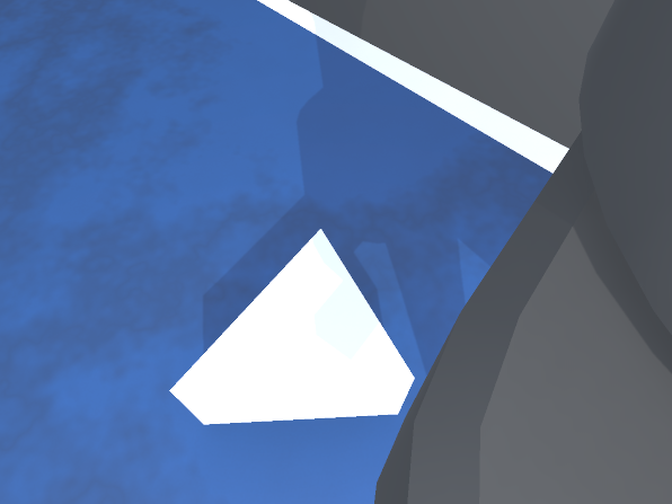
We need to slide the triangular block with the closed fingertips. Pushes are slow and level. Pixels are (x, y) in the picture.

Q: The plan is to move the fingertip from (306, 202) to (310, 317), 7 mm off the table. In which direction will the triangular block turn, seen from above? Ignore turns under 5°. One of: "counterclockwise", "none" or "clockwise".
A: clockwise
